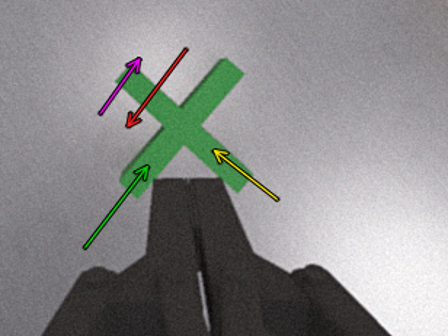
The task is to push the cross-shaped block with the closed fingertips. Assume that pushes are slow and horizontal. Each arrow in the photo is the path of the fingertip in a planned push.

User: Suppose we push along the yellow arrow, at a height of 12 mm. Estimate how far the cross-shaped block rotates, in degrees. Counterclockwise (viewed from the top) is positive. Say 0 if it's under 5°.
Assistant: 0
